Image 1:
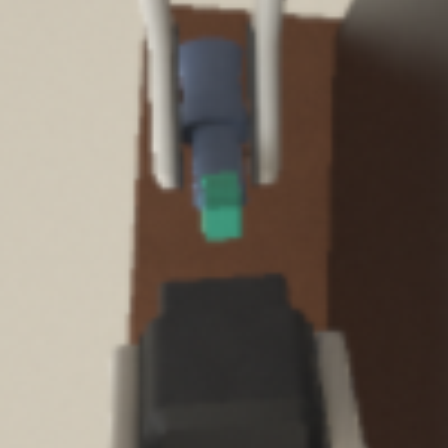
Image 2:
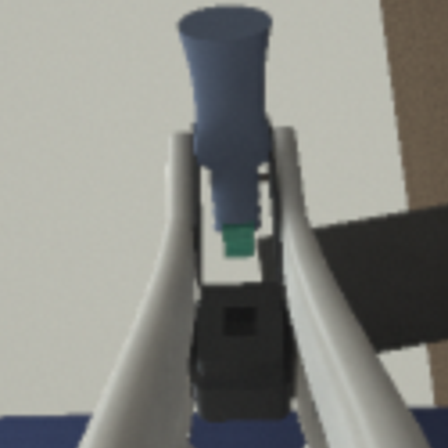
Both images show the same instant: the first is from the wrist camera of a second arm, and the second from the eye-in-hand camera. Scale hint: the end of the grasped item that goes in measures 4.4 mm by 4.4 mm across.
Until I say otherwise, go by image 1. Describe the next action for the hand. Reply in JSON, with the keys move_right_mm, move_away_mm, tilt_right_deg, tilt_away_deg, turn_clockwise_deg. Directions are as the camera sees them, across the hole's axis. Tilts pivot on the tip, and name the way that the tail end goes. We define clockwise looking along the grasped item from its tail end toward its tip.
{"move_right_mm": -0.5, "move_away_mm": -1.1, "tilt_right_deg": 0, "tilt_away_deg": -1, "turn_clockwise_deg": 2}

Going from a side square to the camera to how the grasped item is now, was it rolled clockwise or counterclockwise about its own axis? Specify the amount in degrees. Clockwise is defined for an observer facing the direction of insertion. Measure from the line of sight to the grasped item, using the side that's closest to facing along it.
Hard to tell from this view: somewhere between 7 degrees clockwise and 26 degrees counterclockwise. A closer look or another angle would help.

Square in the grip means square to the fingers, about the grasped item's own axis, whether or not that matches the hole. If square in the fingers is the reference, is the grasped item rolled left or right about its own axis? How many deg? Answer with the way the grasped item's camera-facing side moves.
Unclear from this view: somewhere between 23 degrees left and 9 degrees right. A closer look or another angle would help.
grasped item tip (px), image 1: (222, 224)
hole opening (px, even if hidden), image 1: (226, 329)
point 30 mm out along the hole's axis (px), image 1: (216, 186)
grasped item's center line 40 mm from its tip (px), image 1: (211, 78)
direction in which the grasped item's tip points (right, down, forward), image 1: [0.04, 0.60, -0.80]
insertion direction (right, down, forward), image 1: [0.04, 0.61, -0.79]
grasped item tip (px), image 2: (239, 245)
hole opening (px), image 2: (240, 321)
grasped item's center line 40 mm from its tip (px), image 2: (227, 71)
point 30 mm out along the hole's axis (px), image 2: (234, 227)
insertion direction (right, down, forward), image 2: [0.02, 0.55, 0.83]
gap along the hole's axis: 22.9 mm
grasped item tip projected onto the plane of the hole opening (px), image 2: (243, 314)
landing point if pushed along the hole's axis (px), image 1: (231, 337)
